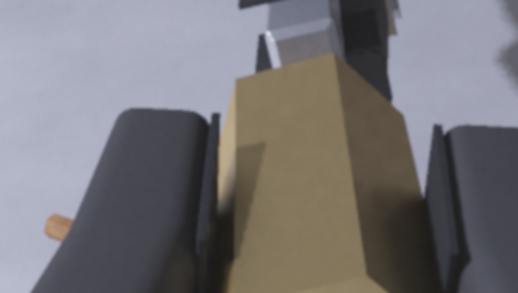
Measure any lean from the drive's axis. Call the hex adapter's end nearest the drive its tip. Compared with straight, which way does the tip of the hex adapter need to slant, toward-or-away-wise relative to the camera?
Away from the camera

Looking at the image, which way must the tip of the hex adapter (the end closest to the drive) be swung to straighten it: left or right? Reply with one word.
right

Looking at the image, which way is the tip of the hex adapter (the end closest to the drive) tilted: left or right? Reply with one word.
left

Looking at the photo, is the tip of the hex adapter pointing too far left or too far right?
It's pointing too far left.

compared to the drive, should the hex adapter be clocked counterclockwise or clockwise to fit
clockwise

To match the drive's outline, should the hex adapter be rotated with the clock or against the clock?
with
